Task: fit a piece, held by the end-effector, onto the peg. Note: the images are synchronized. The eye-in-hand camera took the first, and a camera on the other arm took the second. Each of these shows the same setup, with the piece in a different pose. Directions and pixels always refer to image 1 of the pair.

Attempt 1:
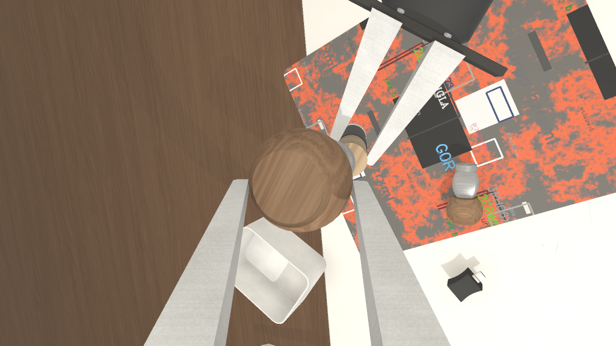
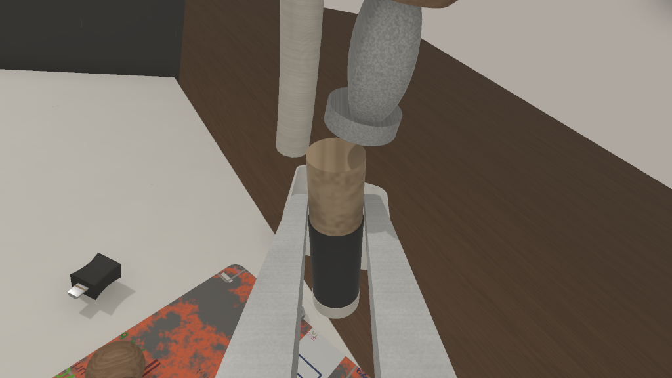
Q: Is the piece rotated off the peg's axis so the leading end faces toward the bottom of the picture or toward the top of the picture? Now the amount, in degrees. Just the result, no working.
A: Down, 6 degrees
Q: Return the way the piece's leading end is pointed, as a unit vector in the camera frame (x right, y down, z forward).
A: [0.31, -0.15, 0.94]
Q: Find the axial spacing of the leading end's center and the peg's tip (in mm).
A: 10.7 mm

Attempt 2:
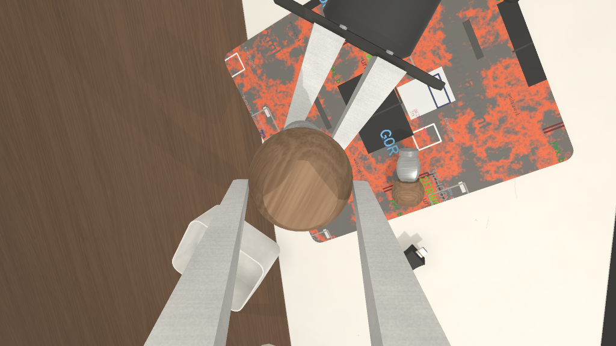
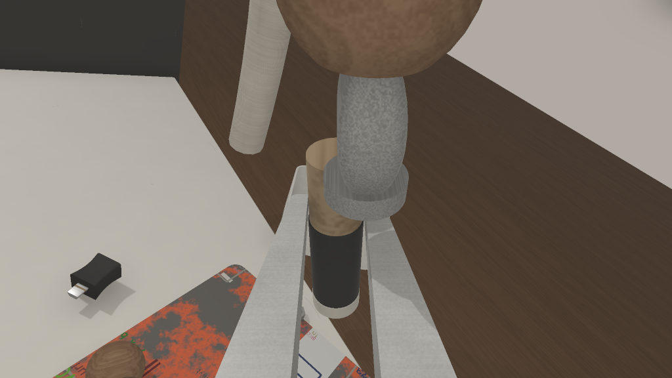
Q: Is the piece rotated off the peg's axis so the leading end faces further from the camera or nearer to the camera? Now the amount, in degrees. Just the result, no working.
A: 0 degrees
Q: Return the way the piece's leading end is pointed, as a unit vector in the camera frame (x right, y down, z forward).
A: [-0.01, -0.35, 0.94]
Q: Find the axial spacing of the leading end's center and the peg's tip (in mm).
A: 0.1 mm
